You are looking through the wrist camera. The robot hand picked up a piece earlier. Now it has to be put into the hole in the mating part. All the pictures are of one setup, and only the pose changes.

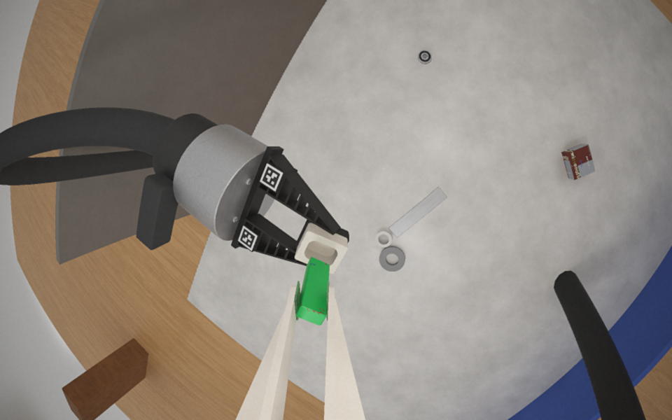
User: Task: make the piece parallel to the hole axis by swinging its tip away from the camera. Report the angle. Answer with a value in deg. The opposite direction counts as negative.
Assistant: -5
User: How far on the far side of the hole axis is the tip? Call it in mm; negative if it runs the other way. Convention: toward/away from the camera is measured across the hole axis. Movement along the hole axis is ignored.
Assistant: +2
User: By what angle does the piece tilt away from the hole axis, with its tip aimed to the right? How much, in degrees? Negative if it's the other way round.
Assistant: +1
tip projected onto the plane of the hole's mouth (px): (319, 256)

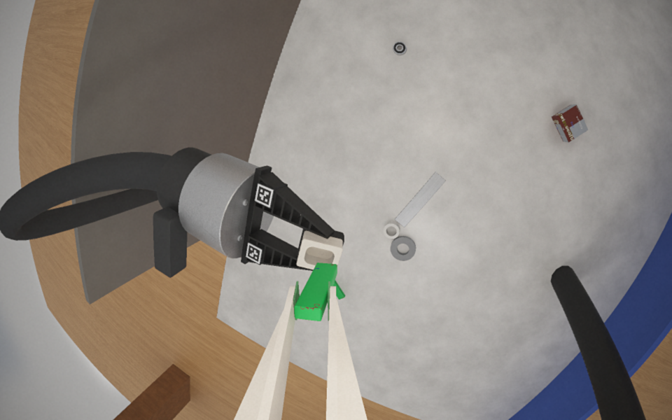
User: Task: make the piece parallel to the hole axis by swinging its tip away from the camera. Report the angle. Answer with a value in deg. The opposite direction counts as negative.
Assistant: -8
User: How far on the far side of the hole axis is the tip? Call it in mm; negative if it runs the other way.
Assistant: -9
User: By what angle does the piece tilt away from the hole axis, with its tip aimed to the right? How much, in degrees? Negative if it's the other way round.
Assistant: +9
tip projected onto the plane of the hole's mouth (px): (328, 248)

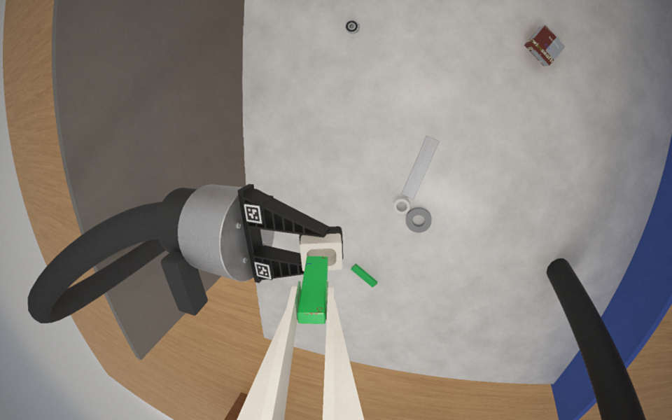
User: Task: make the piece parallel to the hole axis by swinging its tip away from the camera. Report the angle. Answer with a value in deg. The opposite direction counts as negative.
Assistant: -1
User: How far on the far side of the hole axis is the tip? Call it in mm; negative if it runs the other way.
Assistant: -13
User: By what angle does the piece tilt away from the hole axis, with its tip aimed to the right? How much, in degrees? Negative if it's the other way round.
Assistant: +3
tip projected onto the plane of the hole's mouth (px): (317, 242)

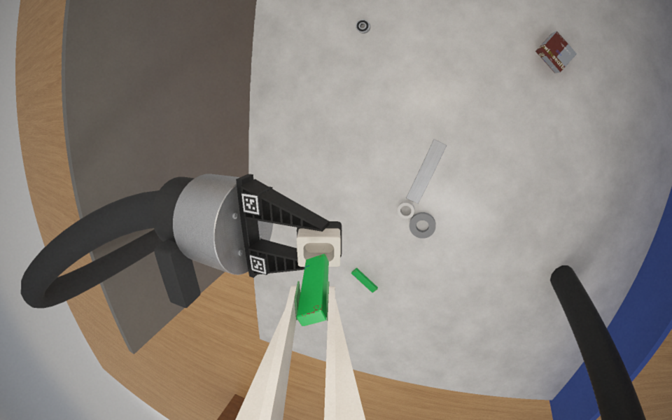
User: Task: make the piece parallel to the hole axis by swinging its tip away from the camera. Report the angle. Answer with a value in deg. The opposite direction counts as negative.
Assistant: 0
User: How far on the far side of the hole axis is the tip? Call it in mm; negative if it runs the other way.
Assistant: -4
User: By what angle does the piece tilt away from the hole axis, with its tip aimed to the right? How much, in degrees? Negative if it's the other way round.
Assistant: +1
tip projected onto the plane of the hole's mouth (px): (318, 248)

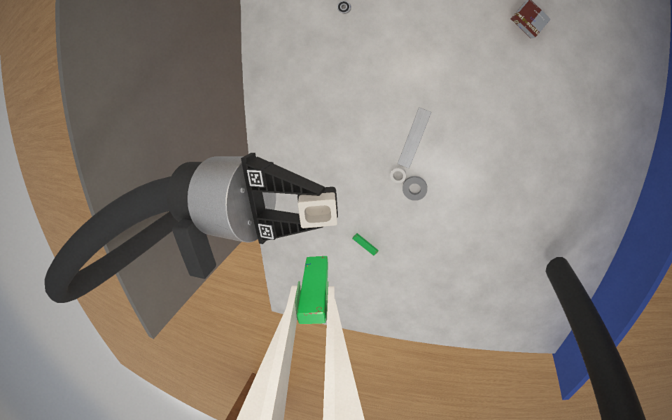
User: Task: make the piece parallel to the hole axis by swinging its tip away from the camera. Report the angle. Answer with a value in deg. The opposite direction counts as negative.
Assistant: -5
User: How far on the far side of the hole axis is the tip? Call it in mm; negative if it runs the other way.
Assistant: +2
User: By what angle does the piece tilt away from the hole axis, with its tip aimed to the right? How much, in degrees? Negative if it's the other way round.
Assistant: +3
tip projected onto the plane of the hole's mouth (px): (318, 216)

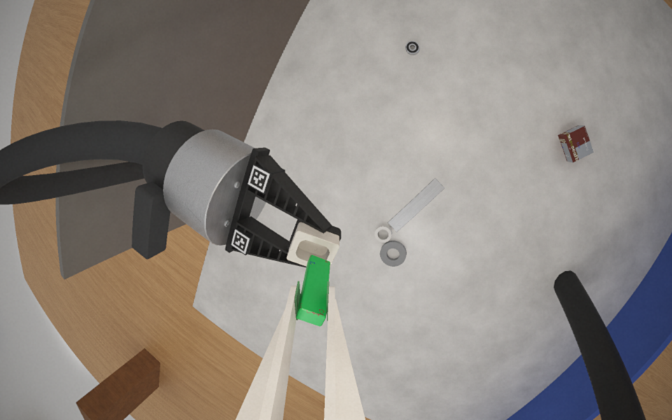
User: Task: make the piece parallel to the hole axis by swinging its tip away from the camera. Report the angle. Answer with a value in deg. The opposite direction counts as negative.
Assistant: -2
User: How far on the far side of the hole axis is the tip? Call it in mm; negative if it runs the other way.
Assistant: +1
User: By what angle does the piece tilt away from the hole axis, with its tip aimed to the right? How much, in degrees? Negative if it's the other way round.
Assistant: +2
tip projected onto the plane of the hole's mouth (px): (319, 255)

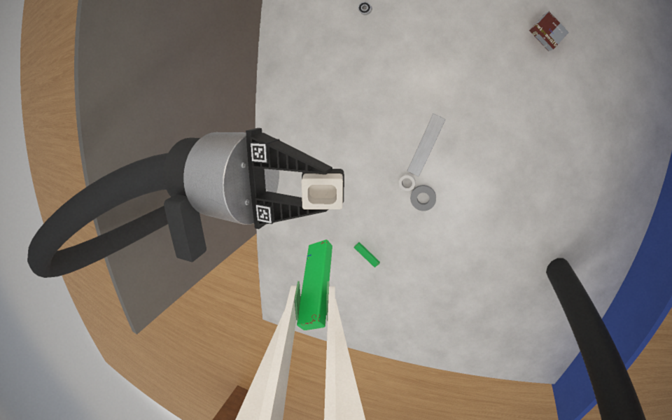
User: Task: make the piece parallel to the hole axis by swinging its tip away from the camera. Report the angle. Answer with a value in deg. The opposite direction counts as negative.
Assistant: +21
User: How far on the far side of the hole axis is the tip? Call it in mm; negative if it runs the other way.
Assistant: +16
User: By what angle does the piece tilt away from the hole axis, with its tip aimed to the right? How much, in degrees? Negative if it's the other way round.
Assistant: +1
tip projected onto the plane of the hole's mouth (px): (323, 214)

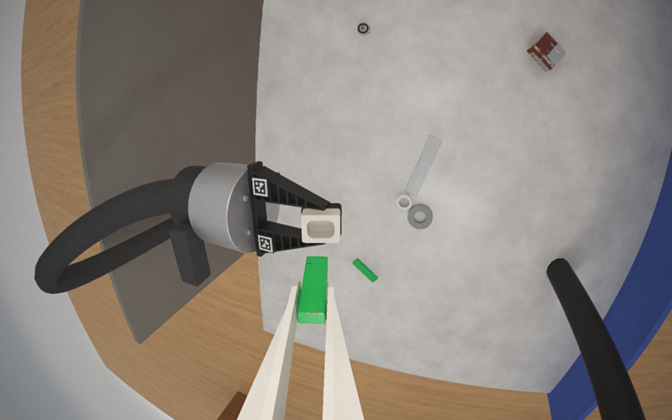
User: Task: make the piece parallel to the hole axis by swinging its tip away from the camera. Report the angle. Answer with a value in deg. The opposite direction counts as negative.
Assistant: 0
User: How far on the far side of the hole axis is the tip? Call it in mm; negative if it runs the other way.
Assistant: 0
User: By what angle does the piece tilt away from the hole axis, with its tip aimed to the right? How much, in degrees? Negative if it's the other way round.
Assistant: 0
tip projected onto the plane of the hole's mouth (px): (320, 229)
